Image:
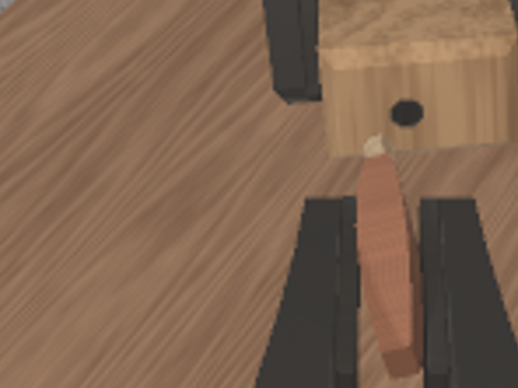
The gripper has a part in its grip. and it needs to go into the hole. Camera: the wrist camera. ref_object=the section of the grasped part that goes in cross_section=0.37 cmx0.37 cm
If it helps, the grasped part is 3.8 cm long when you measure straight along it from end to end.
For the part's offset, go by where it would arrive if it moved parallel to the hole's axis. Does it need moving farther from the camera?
No.
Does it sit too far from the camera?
Yes.
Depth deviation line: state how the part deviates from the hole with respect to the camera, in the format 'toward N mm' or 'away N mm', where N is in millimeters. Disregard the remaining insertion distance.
away 4 mm
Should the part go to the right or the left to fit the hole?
It should go to the right.
